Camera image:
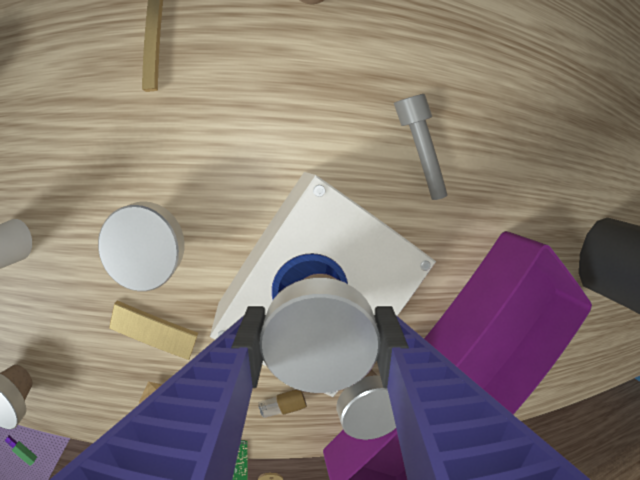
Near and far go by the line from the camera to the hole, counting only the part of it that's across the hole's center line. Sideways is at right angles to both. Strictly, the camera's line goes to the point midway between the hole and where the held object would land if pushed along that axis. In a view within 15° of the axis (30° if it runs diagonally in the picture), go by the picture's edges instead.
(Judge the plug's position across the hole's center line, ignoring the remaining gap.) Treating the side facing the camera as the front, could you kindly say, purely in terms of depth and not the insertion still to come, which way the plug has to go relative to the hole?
Toward the front
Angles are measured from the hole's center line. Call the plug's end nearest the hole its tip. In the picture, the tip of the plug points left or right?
right
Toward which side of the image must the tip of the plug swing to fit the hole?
Left
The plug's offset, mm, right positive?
3.3 mm
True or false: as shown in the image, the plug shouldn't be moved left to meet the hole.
False
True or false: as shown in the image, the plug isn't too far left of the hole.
True
